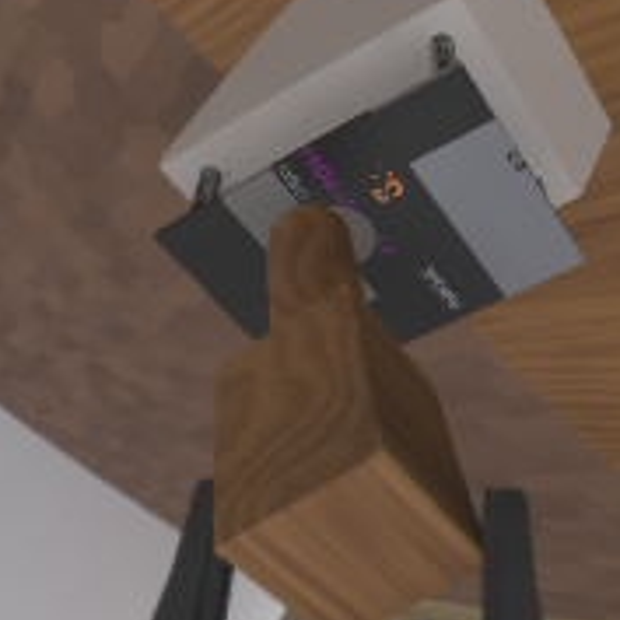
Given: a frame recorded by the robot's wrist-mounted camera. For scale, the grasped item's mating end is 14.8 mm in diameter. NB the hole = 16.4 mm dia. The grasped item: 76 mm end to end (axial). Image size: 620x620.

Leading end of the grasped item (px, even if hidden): (308, 239)
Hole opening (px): (334, 243)
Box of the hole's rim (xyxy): [292, 209, 376, 276]
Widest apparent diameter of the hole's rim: 85 px
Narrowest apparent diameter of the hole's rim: 67 px
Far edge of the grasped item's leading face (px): (307, 268)
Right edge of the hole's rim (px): (376, 247)
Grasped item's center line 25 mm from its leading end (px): (318, 312)
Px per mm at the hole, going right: 5.2
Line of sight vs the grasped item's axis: 26°
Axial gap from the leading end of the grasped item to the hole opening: 11.8 mm
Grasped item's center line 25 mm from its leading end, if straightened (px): (299, 339)
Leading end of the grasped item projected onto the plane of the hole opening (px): (312, 200)

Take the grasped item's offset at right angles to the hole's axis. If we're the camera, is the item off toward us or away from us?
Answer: toward us

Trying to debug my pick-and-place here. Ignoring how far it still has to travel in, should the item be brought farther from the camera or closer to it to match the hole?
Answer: Farther

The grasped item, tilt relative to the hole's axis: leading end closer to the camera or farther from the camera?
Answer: Farther

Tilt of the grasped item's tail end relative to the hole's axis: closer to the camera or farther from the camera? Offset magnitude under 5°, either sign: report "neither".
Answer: Closer

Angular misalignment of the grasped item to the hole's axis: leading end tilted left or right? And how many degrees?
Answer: 6° left
